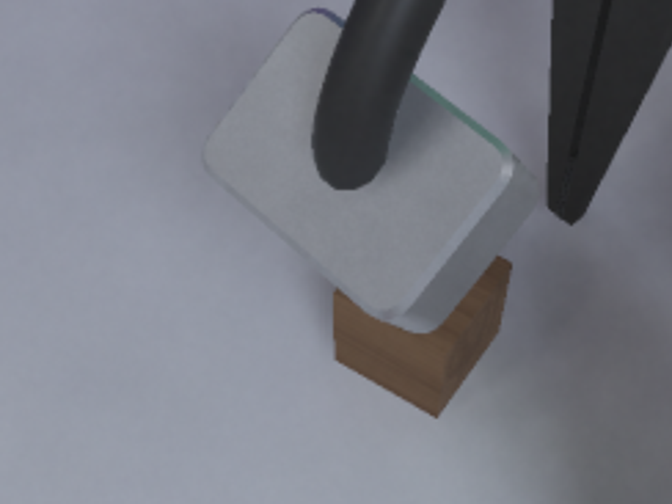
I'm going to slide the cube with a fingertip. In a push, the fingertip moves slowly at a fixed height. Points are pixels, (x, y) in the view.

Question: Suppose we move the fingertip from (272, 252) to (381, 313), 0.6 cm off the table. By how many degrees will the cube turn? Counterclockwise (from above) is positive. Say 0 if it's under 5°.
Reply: 0
